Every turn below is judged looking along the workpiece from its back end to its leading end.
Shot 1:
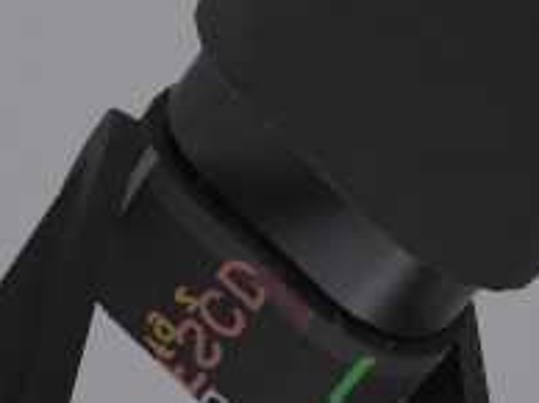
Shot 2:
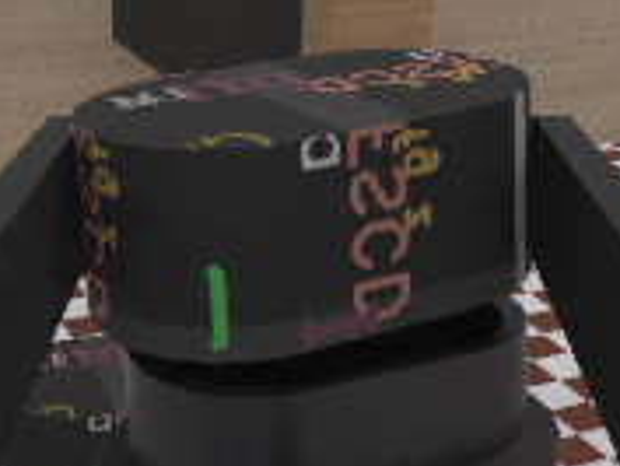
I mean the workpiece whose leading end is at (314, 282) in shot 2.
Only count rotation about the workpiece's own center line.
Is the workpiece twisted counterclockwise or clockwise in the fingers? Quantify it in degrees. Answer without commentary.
Counterclockwise, 29°
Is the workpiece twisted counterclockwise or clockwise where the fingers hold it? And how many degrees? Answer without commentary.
Counterclockwise, 29°
